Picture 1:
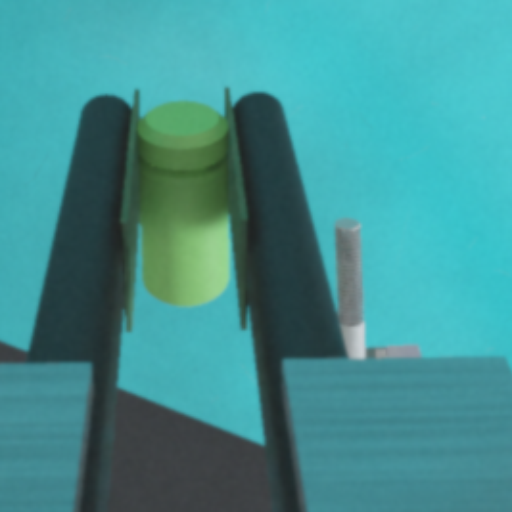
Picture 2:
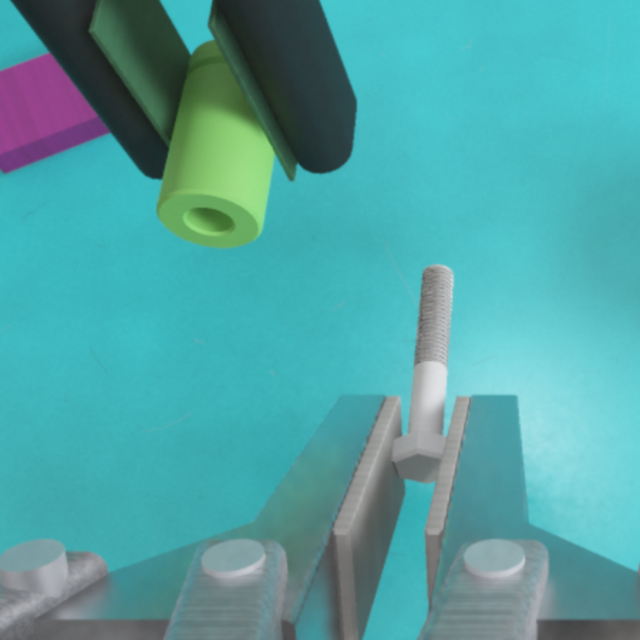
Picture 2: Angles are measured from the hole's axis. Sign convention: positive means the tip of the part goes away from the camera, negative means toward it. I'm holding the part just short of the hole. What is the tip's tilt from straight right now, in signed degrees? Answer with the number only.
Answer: 11
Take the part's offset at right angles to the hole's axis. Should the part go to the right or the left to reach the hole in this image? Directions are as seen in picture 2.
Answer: The left
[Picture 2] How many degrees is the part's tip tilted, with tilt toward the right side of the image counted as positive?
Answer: 2°
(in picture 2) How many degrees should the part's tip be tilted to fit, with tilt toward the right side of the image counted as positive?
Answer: -2°
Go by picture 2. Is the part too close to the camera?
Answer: No.
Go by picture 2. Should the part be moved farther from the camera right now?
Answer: No
